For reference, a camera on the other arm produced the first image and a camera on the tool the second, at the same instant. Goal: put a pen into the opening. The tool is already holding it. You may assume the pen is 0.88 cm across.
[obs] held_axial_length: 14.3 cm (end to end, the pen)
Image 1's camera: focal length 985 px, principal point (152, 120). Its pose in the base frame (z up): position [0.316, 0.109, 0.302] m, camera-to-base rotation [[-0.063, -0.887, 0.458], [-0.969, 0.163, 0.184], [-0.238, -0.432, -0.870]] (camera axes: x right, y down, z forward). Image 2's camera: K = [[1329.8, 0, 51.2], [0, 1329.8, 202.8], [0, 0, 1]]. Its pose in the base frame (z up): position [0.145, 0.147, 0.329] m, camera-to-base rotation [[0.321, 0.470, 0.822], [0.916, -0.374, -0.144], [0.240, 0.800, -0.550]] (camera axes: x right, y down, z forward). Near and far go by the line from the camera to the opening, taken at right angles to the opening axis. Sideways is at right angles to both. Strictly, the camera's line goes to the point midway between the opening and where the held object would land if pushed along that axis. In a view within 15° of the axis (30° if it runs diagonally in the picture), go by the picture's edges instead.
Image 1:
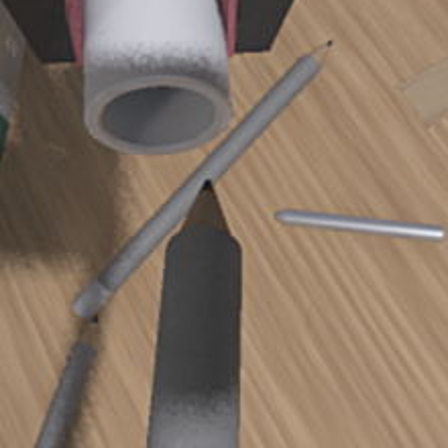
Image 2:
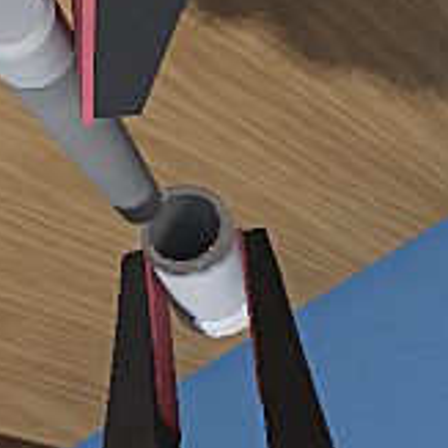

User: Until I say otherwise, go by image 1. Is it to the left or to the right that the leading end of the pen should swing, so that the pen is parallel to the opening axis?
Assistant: left
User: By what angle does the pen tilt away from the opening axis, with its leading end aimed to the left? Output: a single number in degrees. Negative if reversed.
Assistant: -6
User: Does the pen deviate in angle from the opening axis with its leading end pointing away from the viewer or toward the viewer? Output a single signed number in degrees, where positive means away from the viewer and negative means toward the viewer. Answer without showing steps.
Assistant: 18
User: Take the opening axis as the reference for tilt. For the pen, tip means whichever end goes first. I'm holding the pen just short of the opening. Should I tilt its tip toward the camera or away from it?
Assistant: Toward the camera.
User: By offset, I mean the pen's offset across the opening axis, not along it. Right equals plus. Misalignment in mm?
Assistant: 6 mm
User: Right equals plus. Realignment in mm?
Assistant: -6 mm
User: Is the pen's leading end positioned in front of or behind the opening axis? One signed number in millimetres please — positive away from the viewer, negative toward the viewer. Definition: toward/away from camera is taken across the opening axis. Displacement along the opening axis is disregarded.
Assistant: 2
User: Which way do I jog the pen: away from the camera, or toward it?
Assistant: toward
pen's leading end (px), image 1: (207, 181)
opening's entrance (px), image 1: (158, 120)
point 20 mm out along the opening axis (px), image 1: (166, 267)
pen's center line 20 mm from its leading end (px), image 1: (200, 310)
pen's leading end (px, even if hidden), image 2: (144, 208)
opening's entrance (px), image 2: (182, 226)
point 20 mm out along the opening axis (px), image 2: (159, 184)
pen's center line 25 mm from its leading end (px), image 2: (132, 190)
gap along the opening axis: 8 mm
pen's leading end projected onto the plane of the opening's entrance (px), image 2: (154, 224)
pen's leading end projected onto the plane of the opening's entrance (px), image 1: (203, 124)
